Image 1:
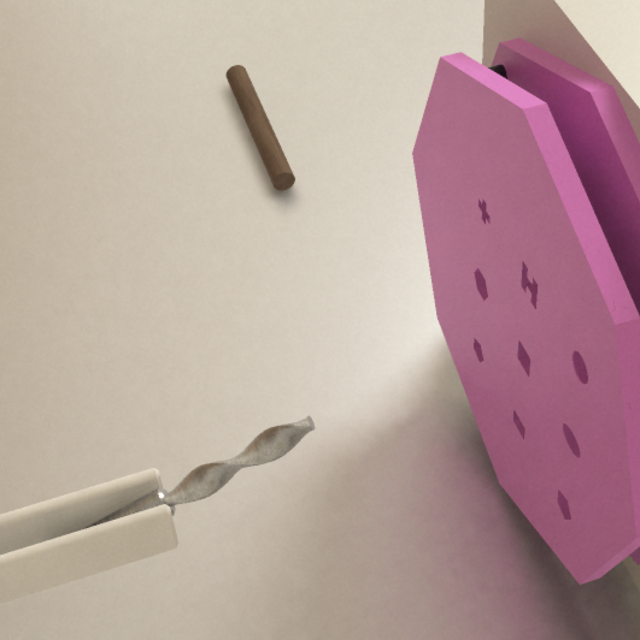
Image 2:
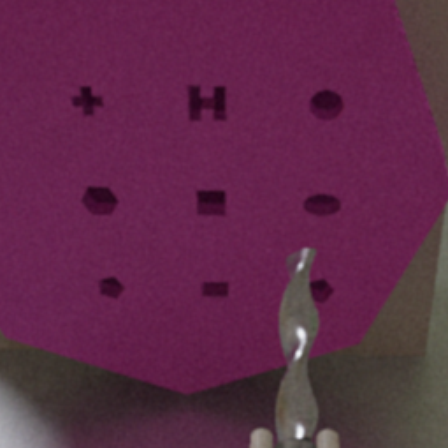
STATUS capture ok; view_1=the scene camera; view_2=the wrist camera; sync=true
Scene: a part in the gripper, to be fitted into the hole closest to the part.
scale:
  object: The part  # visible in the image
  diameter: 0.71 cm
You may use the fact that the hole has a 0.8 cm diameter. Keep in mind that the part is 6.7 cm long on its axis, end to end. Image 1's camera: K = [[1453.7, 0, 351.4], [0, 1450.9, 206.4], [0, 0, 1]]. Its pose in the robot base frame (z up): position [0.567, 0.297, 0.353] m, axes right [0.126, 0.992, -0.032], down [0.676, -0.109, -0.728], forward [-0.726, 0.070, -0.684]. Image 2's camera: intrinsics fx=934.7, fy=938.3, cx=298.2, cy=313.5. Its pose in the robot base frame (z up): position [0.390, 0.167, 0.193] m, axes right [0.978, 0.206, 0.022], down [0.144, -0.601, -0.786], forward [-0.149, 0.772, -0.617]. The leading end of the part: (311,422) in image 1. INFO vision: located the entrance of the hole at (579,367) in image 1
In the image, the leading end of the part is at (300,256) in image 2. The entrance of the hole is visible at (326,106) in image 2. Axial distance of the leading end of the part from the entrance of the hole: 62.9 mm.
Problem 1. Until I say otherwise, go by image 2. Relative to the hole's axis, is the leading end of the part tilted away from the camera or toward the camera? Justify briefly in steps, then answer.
If it were straight, the part would be seen about 35° from end-on
It's seen about 56° from end-on
Its back end leans 56 - 35 = 21° away from the camera, so its leading end points toward the camera
Answer: Toward
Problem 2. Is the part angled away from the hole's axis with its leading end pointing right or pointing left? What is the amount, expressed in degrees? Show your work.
Leading end at (300,256)
30 mm back along its center line: (296,406)
If it were straight, that would be at (301,365)
The difference has a component of 6.8 px left
At about 6.2 px/mm, that's 6.8 / 6.2 = 1.1 mm
Its back end leans asin(1.1 / 30) = 2° that way, so its leading end points right
Answer: Right, 2°
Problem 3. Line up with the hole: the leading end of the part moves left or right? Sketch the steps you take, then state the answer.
Leading end at (300,256), hole at (326,106)
Gap along the axis ≈ 62.9 mm
Pushed straight in, it lands at (300,103)
Its miss has a component of 26.3 px left
Scale that way ≈ 4.25 px/mm
Offset = 26.3 / 4.25 = 6.2 mm
Answer: Right
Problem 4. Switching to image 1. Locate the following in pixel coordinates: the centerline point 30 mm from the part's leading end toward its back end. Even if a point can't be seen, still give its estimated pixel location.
(194,486)
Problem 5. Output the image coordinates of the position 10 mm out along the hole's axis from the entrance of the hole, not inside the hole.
(540,379)
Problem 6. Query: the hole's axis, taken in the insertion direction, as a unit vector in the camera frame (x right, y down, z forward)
[0.94, -0.25, 0.22]
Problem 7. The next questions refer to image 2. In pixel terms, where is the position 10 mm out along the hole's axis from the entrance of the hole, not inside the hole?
(327,125)
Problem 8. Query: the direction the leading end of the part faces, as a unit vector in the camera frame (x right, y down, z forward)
[0.02, -0.86, 0.51]
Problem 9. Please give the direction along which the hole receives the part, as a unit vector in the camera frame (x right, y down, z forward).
[0.00, -0.62, 0.79]
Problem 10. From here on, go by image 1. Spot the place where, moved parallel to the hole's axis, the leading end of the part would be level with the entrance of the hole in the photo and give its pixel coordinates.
(568,347)
